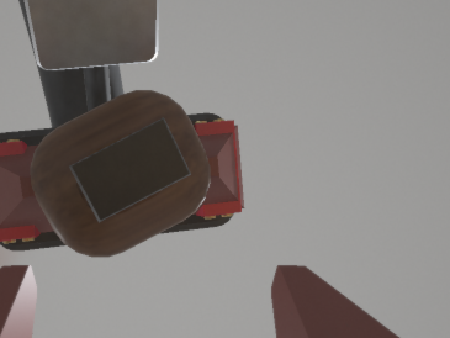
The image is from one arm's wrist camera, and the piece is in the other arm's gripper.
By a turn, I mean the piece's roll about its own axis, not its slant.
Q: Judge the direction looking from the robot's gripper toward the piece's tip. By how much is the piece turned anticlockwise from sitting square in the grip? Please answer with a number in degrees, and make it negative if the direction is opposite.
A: -21
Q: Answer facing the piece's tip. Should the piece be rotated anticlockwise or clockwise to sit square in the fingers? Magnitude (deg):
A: 21 degrees clockwise
